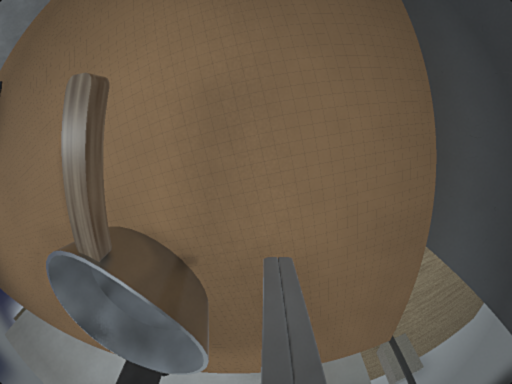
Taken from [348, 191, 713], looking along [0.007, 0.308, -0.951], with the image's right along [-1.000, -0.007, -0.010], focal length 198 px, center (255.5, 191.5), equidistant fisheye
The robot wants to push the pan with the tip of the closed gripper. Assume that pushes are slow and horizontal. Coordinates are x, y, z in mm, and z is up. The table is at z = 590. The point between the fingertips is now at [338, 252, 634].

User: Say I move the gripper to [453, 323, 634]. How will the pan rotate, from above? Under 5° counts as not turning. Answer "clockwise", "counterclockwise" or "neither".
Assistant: neither

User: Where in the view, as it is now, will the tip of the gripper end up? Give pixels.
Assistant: [128, 314]

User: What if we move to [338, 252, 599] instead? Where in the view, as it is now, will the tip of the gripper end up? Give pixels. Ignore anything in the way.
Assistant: [272, 228]

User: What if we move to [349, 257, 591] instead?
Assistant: [256, 228]

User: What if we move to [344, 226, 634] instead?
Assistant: [266, 213]

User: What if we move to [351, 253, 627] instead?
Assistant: [252, 254]

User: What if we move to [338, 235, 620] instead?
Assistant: [276, 218]

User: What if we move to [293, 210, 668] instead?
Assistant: [425, 206]

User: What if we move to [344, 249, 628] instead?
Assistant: [264, 249]
